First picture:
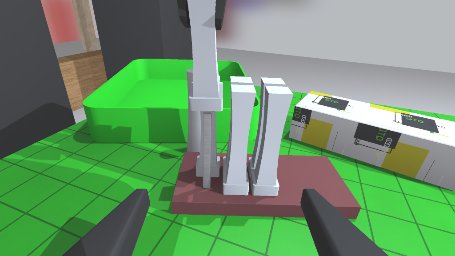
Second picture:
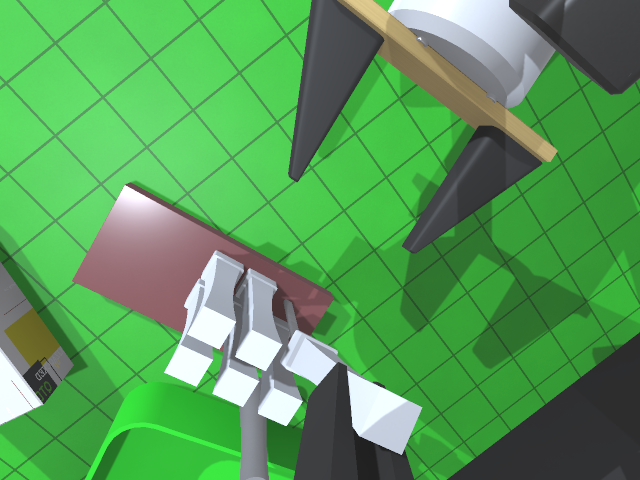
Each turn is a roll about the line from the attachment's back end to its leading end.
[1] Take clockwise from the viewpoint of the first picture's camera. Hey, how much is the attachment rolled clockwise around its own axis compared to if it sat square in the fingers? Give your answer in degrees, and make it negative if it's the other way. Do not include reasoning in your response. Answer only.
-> -1

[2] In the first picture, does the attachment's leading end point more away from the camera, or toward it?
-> Away
